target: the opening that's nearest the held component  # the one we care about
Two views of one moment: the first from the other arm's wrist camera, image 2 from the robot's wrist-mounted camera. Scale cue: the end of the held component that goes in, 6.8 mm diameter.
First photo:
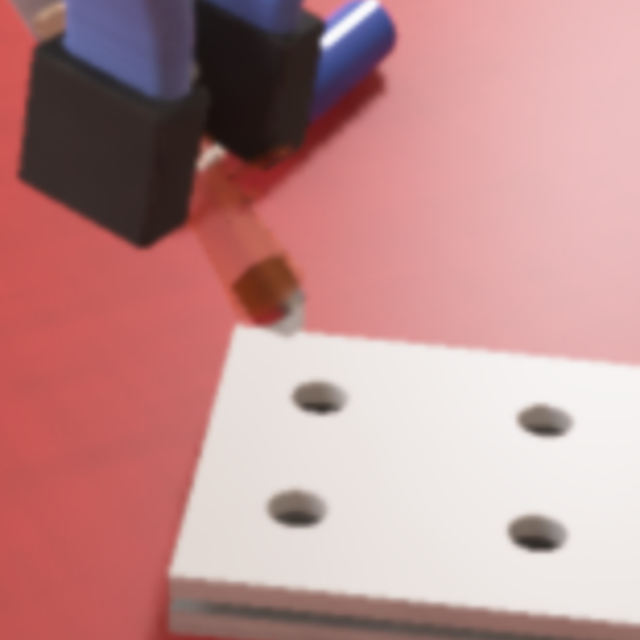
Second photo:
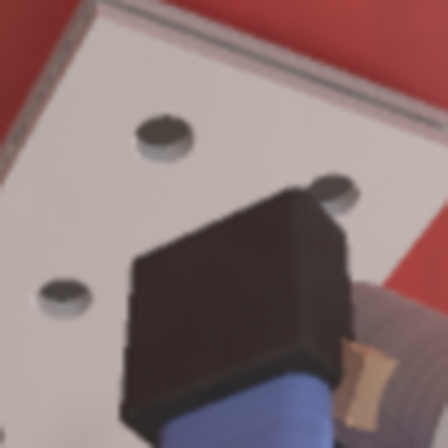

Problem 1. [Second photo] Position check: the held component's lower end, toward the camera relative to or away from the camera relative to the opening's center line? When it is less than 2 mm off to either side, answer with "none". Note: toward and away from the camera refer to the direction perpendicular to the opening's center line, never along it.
none
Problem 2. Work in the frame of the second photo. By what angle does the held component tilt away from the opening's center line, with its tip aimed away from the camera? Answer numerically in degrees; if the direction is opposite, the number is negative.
+27
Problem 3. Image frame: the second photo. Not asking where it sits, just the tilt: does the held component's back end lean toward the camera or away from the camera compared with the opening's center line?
toward
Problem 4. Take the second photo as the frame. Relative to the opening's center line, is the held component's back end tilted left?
no
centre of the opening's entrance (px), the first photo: [297, 508]
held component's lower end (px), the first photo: [294, 330]
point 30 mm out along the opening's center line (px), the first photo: [308, 288]
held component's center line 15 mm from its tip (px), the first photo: [224, 221]
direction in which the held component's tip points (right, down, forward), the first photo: [0.48, 0.79, 0.38]
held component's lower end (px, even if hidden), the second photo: [201, 274]
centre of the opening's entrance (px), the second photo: [163, 139]
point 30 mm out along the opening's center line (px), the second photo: [186, 327]
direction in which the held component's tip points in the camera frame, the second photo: [-0.43, -0.10, 0.90]
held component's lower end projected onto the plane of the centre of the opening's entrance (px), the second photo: [182, 134]
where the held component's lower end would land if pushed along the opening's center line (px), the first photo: [286, 498]
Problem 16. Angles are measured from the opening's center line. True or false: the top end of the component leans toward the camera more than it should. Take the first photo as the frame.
False
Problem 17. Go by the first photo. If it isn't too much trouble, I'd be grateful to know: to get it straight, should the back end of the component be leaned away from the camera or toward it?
Toward
